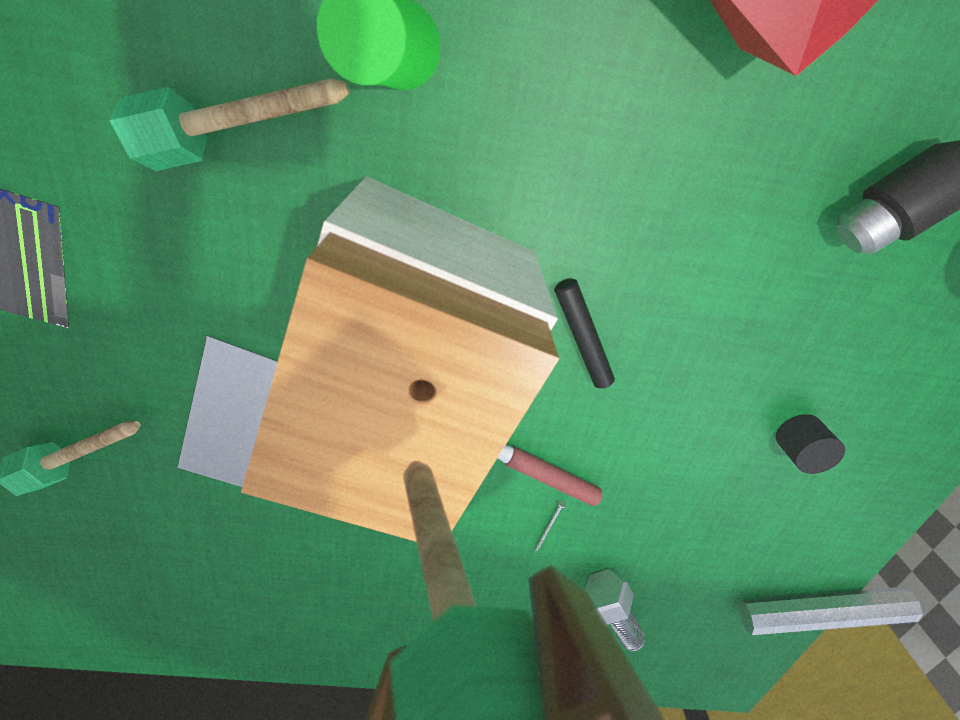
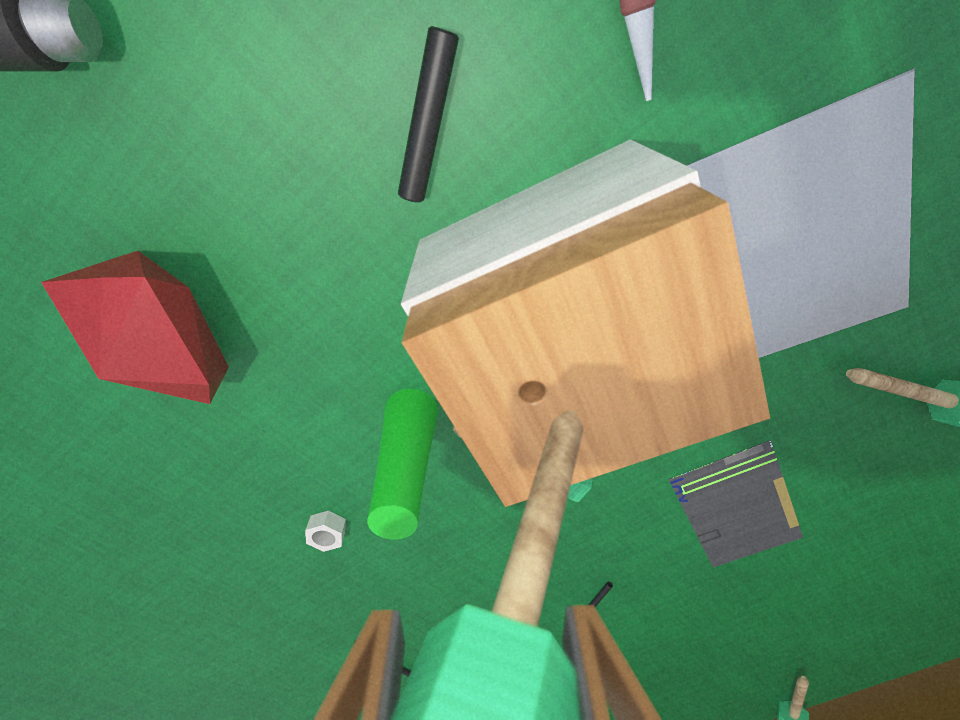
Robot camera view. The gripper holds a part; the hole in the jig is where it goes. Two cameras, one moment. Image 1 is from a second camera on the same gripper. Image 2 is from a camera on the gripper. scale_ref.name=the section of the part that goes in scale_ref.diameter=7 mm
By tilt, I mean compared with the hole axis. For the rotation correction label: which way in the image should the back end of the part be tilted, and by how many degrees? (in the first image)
Left, 11°

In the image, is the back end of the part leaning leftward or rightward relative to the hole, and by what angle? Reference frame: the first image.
Rightward, 11°

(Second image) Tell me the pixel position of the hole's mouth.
[532, 393]

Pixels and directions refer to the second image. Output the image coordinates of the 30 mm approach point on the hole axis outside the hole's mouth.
[547, 472]

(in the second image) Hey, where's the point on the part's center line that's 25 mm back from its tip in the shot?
[548, 495]

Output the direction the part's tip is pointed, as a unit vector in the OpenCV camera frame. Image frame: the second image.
[0.31, -0.51, 0.80]

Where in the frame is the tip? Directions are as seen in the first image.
[415, 467]

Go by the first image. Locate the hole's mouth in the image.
[421, 391]

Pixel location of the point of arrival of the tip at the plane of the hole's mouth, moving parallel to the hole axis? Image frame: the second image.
[557, 371]

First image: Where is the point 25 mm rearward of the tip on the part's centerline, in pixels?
[432, 529]

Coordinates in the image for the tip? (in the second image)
[570, 416]

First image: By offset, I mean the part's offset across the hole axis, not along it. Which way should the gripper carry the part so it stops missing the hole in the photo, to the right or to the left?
It should carry it to the left.

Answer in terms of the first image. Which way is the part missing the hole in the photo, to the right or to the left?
It's missing it to the right.

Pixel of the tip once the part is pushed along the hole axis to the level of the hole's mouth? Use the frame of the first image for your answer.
[422, 418]

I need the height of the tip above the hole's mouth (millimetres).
19.0

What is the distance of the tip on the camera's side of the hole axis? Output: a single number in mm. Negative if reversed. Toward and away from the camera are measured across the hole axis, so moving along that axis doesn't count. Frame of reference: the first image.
-9.1

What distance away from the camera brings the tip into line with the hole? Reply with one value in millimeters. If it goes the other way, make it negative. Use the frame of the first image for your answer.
-9.1

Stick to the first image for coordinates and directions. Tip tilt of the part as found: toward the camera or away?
As found, the tip is tilted 16° away from the camera.

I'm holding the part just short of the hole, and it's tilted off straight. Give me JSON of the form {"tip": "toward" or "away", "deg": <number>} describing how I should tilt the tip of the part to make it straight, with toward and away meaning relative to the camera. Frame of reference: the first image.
{"tip": "toward", "deg": 16}
